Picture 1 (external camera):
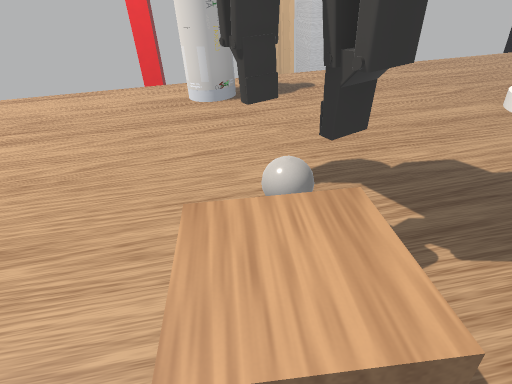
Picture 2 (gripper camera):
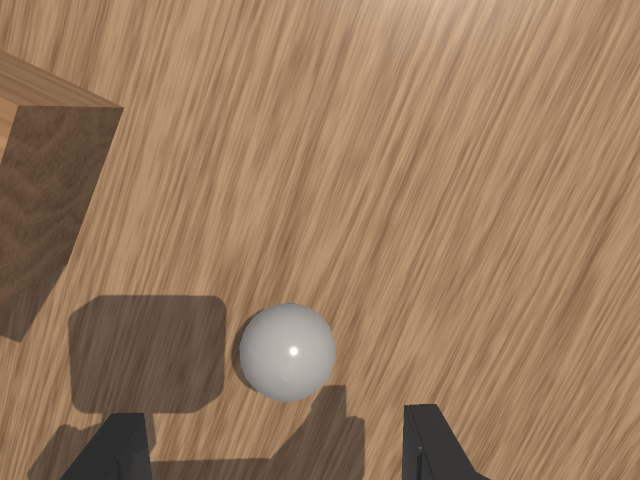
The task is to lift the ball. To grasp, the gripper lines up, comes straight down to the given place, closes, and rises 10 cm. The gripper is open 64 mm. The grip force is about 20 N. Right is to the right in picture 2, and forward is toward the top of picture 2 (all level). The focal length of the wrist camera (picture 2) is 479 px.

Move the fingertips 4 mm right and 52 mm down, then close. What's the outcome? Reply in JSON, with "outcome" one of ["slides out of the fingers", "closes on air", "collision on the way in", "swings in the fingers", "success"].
{"outcome": "success"}

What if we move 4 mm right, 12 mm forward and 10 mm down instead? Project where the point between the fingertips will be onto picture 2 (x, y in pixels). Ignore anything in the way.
(291, 383)

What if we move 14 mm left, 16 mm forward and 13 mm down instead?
(227, 364)
